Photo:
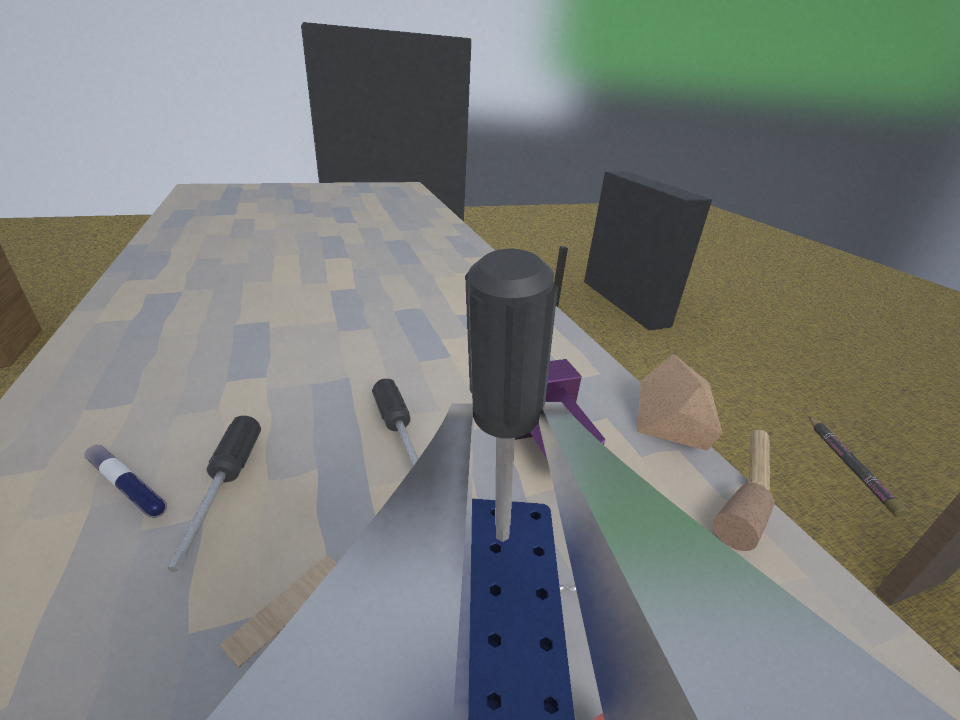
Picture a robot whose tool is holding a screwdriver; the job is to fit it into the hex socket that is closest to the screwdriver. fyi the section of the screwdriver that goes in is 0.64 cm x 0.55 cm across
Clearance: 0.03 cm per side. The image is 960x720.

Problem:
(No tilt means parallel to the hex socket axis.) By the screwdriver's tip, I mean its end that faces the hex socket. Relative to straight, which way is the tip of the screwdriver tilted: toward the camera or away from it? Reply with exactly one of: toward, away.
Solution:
away
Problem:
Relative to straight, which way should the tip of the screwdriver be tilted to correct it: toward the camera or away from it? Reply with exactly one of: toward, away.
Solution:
toward
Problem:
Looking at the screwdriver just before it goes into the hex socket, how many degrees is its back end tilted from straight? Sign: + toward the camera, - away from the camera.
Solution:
+10°
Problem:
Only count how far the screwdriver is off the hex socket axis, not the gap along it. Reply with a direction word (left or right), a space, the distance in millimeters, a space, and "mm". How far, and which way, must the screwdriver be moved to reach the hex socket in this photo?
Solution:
right 3.3 mm
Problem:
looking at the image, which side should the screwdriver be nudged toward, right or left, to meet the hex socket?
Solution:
right
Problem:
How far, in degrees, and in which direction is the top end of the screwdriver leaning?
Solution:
3° to the left
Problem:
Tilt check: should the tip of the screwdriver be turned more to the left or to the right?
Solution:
left
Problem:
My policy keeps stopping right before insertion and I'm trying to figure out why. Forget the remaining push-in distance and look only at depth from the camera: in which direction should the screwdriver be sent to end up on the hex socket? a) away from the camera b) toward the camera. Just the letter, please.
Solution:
b
